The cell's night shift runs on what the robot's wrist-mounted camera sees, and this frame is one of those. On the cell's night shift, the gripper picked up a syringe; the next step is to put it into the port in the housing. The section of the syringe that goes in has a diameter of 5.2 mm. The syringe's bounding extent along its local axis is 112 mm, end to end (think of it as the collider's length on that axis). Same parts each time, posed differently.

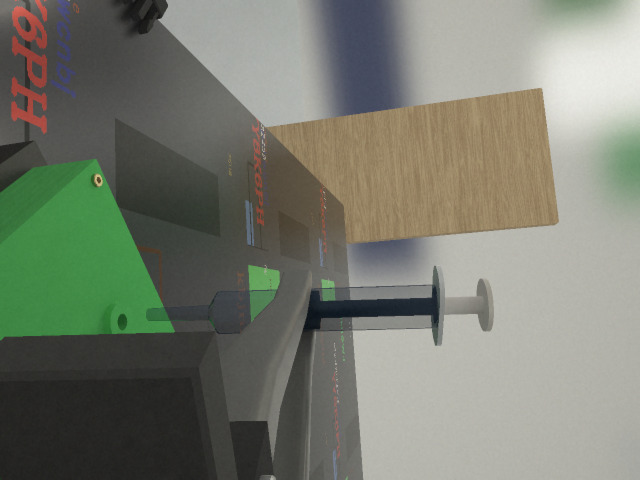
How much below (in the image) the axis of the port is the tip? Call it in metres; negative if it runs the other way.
-0.0019
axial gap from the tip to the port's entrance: 0.0100 m

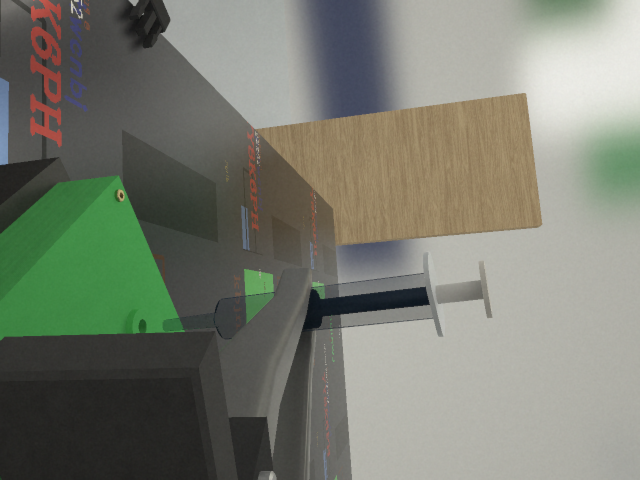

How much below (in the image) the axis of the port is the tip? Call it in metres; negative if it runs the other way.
0.0001
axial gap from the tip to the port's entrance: 0.0100 m

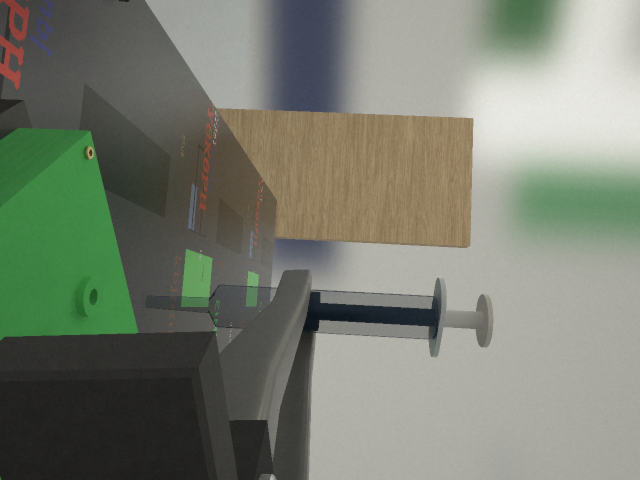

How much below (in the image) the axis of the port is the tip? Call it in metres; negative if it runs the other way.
0.0005
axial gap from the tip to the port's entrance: 0.0193 m

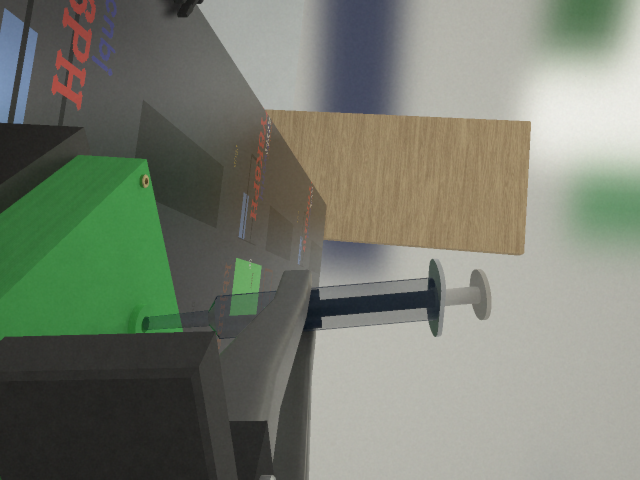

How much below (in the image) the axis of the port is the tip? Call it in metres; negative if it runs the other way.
-0.0002
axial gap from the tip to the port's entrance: 0.0030 m

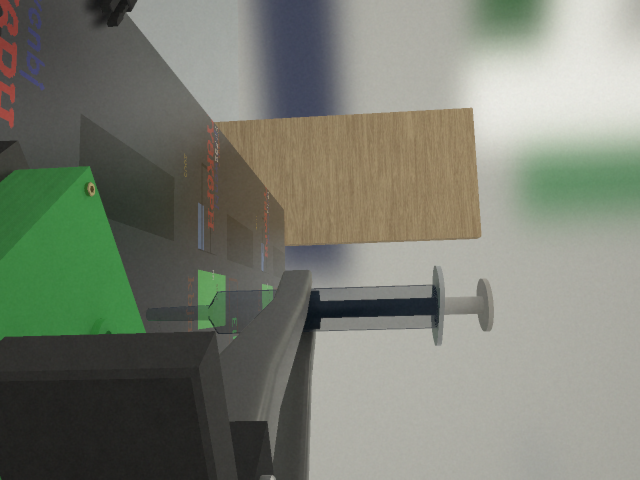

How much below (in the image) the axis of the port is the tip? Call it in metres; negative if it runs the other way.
-0.0078
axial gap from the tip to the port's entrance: 0.0104 m
